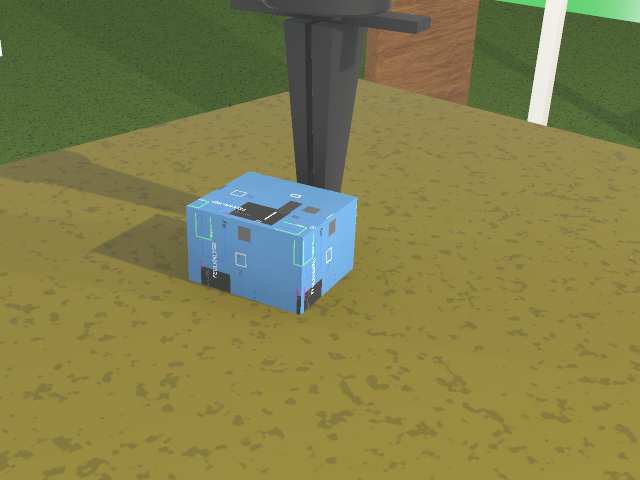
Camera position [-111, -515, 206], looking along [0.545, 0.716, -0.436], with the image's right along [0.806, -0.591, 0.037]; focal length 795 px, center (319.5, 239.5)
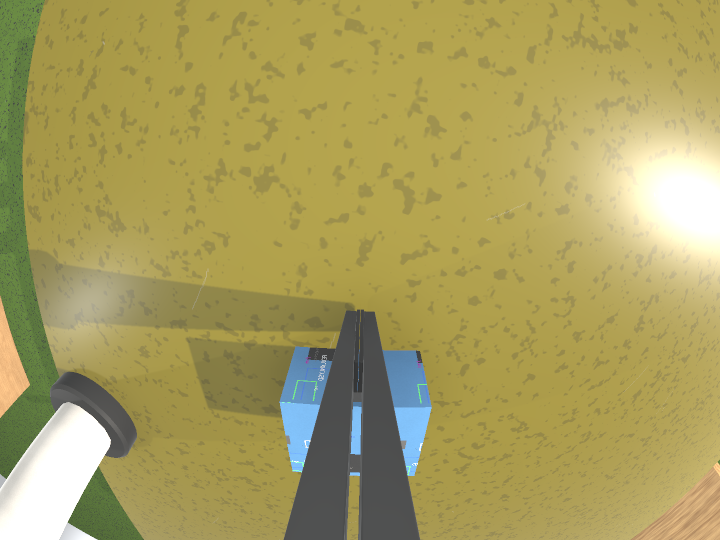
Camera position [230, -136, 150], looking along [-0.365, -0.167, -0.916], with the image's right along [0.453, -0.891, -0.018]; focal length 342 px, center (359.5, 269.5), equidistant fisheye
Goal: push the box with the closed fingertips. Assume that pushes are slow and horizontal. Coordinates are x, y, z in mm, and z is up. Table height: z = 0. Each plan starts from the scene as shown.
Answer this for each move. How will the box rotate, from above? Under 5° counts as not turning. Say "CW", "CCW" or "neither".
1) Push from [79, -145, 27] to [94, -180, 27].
neither
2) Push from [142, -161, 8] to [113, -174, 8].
CCW
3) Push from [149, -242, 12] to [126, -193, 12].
CCW
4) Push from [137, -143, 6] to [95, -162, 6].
CCW
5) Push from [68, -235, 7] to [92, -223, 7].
CCW
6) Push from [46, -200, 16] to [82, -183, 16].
CW
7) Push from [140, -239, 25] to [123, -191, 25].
CCW
